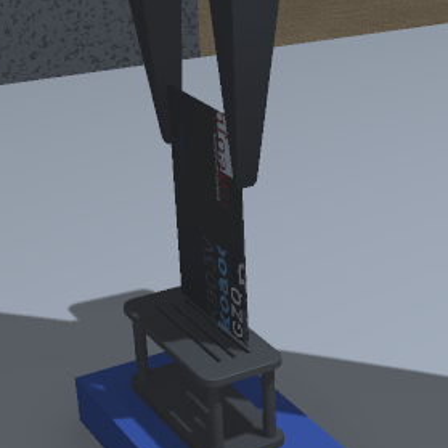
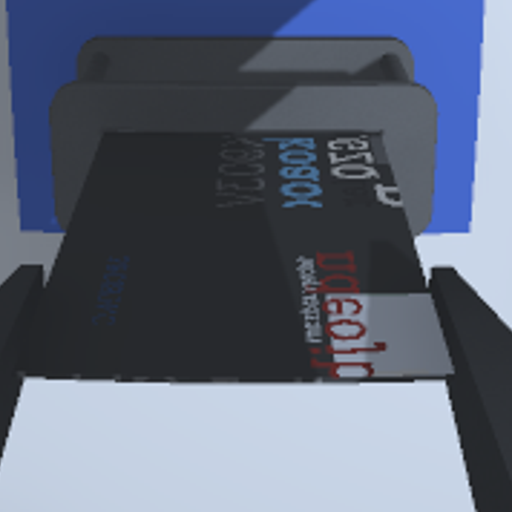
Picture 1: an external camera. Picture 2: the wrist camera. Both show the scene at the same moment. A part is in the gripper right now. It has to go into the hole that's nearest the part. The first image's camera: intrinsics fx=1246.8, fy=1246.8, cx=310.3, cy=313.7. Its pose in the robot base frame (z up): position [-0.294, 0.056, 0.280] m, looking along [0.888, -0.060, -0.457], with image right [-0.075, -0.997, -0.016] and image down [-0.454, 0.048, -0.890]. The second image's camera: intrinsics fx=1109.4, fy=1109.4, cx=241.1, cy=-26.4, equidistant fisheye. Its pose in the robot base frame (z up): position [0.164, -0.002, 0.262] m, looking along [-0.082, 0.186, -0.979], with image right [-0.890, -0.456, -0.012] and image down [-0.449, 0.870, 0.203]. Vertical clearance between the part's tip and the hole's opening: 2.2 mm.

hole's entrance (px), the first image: [214, 323]
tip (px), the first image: [213, 318]
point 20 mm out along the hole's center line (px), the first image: [211, 276]
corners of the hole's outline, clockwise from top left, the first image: [182, 298], [185, 297], [249, 350], [245, 351]
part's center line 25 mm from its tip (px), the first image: [210, 259]
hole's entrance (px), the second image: [241, 135]
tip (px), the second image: [241, 139]
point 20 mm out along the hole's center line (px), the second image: [240, 173]
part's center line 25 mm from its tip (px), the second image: [239, 189]
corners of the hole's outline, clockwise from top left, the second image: [106, 130], [376, 131], [376, 137], [107, 137]
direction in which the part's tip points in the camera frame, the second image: [0.01, -0.20, 0.98]
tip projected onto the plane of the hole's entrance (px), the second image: [241, 135]
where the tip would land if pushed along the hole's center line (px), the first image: [214, 323]
